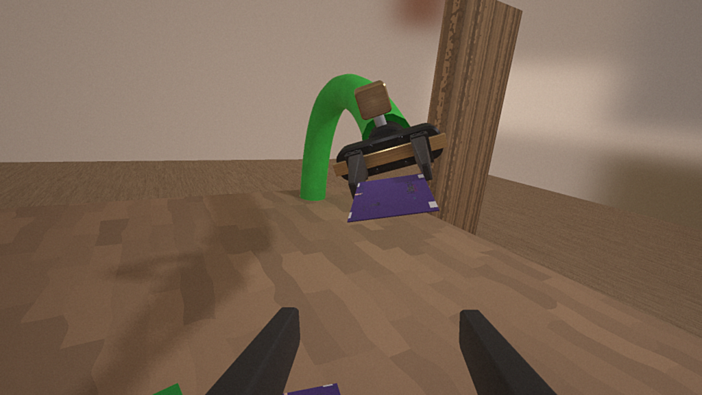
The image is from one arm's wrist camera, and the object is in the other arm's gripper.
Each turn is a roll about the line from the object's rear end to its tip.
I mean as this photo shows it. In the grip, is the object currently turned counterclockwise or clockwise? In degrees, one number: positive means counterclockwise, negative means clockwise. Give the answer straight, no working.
-7
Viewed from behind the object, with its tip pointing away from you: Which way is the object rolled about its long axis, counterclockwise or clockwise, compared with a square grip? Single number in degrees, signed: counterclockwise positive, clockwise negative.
7
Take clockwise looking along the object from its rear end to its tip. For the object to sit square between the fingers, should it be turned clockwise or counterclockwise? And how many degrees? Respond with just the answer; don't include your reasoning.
7 degrees clockwise
